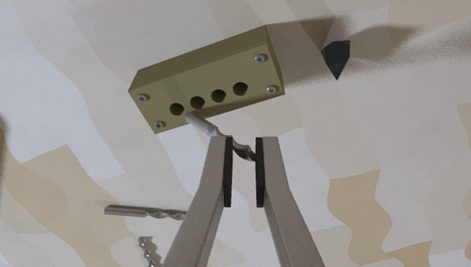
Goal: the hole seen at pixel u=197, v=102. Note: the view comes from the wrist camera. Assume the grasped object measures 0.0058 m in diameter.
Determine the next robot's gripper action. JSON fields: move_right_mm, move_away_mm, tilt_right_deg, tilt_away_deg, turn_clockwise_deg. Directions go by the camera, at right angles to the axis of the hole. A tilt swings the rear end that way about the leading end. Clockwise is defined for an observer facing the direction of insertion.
{"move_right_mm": 2.4, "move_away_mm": -8.5, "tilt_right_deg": -23, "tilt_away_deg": 27, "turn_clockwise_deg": 0}
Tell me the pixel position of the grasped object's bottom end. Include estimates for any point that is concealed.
[189, 116]
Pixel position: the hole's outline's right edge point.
[205, 104]
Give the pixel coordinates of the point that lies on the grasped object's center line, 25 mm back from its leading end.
[208, 128]
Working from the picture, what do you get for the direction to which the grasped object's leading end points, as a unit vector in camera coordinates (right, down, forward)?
[-0.45, -0.26, 0.85]
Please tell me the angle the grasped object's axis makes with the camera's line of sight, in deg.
24°
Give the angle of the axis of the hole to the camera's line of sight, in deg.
33°
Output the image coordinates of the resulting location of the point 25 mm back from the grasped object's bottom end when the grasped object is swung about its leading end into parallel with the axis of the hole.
[183, 147]
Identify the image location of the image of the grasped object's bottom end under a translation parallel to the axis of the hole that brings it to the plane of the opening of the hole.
[190, 115]
